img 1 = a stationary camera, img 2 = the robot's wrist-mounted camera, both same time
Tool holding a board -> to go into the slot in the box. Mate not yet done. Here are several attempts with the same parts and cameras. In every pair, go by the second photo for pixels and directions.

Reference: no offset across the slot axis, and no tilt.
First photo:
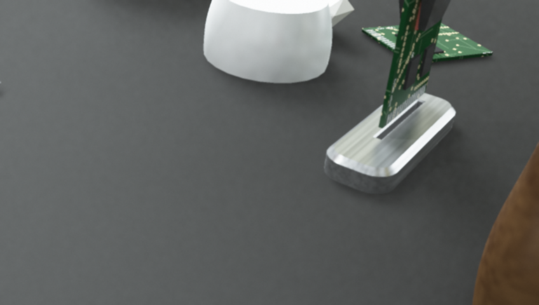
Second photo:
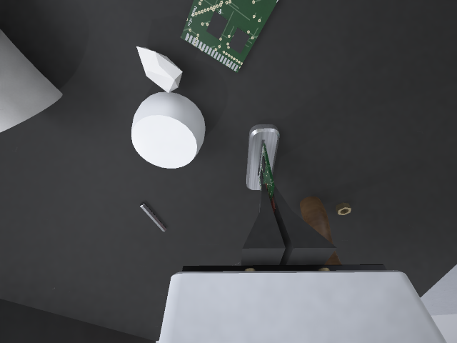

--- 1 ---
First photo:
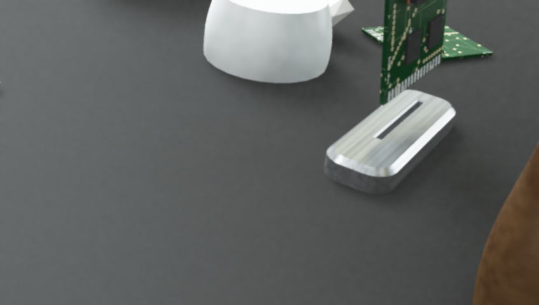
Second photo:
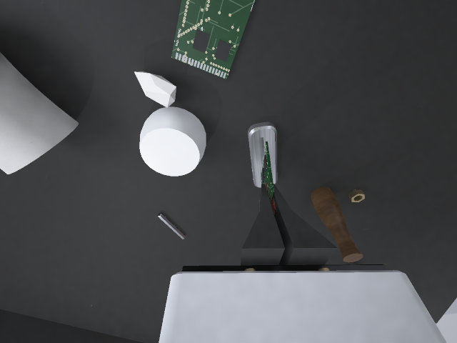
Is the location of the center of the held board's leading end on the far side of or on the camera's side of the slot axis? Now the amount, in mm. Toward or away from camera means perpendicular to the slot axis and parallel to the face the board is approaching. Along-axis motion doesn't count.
6 mm to the camera's side
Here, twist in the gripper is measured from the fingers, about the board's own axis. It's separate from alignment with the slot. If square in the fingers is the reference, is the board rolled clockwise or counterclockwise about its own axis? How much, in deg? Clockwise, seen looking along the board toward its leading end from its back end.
0°
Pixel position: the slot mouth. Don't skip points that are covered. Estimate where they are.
[263, 156]
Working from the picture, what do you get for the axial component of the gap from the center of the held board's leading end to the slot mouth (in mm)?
11

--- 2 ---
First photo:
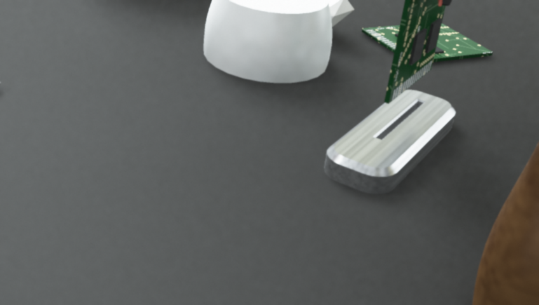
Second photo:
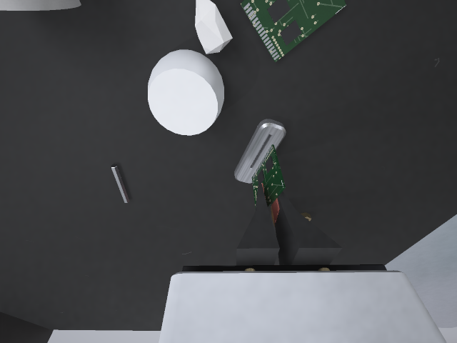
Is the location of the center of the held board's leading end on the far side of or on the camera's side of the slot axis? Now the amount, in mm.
0 mm
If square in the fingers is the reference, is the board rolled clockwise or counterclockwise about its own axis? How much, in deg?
21° clockwise
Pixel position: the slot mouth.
[260, 152]
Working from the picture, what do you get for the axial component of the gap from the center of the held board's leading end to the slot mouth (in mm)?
12

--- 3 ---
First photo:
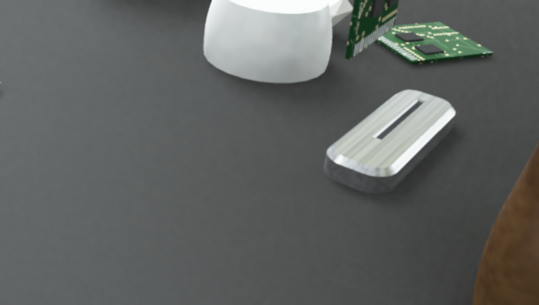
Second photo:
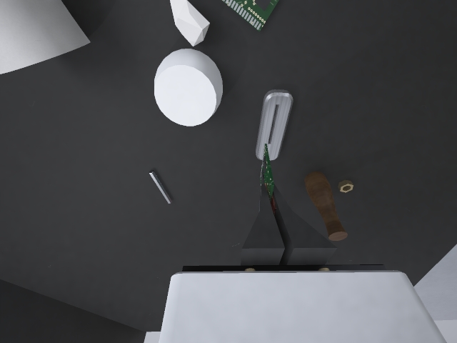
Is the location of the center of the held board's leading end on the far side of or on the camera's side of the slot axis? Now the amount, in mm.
13 mm to the far side
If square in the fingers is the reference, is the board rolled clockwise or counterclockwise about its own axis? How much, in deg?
0°
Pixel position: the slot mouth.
[273, 126]
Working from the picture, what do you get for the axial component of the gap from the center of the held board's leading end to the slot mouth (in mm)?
29
